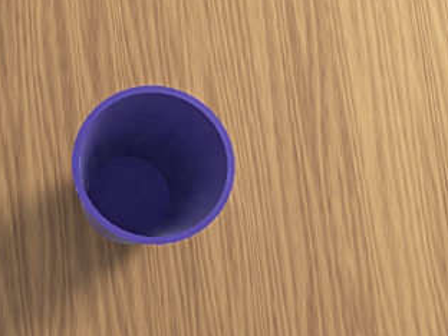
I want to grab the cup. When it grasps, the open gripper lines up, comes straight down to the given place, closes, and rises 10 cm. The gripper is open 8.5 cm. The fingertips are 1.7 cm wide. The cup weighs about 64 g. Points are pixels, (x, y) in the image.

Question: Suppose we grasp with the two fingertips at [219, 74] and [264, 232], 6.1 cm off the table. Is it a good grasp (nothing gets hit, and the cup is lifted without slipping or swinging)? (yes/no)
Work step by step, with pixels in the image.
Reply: Way in: clear.
Between the pads: nothing. They close 0.4 cm to the side of it.
Answer: no
